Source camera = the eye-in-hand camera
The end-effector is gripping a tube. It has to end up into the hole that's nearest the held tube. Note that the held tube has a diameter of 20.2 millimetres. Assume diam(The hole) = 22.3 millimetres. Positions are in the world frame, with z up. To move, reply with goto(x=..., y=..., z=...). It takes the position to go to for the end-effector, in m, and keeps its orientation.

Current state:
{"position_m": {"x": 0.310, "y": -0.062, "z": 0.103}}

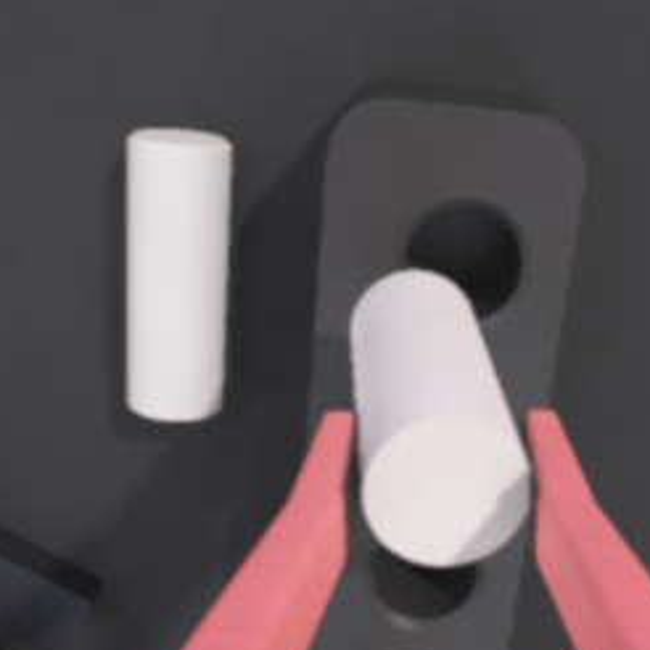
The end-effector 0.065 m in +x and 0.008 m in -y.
goto(x=0.375, y=-0.070, z=0.103)
